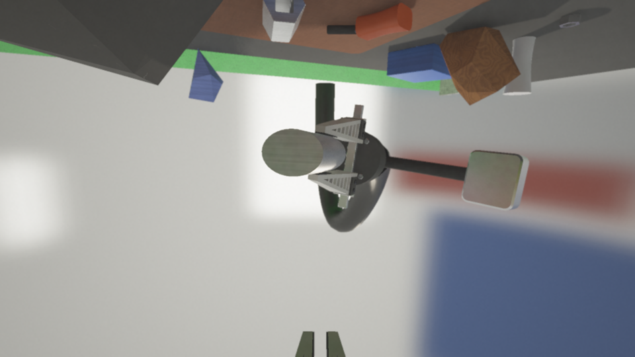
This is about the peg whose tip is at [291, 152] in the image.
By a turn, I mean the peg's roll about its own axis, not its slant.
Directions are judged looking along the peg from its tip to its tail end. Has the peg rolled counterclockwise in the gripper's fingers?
yes
